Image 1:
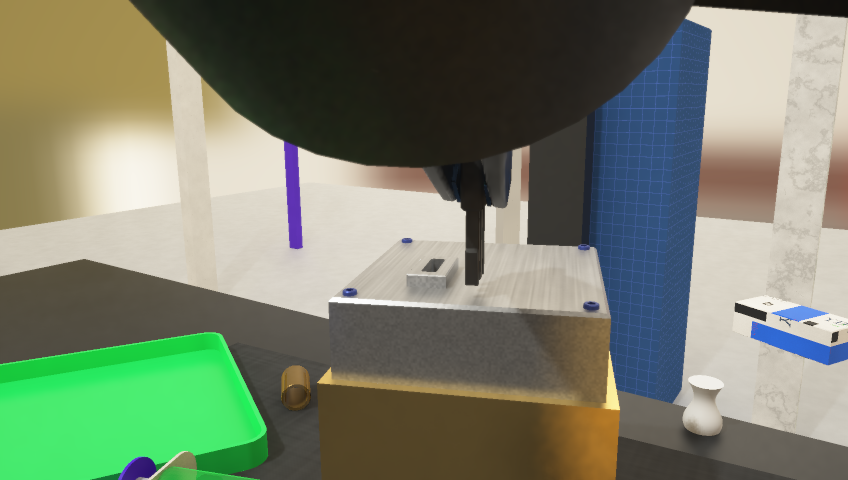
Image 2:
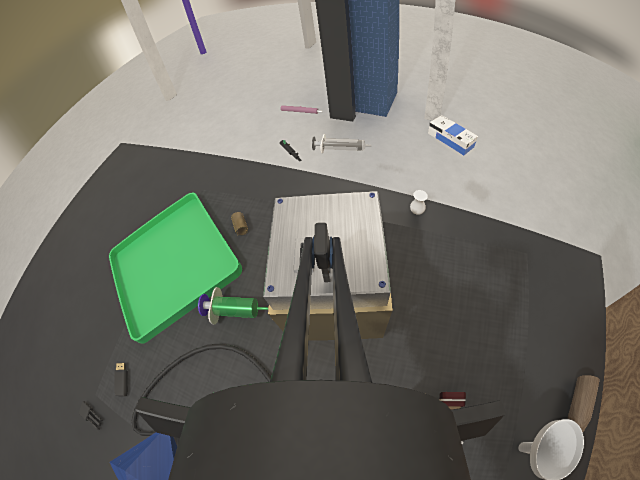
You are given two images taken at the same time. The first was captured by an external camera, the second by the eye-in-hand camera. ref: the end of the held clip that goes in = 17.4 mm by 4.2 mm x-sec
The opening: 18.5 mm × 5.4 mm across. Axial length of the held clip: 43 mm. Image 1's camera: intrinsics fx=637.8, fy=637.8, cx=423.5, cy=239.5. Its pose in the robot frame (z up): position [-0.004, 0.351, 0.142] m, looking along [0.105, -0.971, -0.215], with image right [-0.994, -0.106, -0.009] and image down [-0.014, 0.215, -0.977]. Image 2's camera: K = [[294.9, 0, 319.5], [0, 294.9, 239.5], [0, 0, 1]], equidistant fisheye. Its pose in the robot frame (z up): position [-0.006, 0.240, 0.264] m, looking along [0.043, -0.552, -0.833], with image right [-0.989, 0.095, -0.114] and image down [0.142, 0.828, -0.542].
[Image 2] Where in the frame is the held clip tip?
(327, 271)
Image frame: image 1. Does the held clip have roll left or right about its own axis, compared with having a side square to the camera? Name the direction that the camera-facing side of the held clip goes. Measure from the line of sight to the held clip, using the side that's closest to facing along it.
Left
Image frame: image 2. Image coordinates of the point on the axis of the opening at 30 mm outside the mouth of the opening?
(296, 229)
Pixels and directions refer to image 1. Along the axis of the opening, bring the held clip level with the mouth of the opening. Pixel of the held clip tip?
(474, 279)
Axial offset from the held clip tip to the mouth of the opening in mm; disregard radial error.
0.2 mm
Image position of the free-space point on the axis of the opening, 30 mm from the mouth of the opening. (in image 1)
(433, 181)
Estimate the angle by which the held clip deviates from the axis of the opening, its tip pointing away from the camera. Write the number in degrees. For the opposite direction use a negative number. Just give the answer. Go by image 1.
0.0
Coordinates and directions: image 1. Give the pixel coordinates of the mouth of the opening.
(433, 265)
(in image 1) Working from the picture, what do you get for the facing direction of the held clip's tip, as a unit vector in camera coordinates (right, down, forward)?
[0.00, 0.98, 0.22]
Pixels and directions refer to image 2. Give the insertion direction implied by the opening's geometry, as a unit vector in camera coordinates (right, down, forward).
[0.11, 0.54, 0.83]
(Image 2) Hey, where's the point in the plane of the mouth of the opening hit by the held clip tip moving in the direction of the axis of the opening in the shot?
(327, 271)
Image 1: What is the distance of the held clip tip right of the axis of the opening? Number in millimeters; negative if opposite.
14.1
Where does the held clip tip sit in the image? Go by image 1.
(474, 278)
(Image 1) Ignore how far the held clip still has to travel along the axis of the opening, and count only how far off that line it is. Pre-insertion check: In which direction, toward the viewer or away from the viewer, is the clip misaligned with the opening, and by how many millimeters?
Toward the viewer, 18.3 mm
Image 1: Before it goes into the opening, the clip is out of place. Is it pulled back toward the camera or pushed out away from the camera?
Pulled back
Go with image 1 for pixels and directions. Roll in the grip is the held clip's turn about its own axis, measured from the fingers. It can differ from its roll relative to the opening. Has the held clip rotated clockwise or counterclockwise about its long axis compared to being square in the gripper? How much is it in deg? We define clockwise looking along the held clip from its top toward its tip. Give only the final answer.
0.0°
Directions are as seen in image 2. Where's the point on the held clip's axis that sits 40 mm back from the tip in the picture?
(321, 240)
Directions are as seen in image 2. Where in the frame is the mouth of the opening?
(303, 253)
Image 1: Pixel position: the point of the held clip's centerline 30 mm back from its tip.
(476, 188)
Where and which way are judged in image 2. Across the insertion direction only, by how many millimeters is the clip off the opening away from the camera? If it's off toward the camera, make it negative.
-19.4 mm
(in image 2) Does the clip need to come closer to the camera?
No.
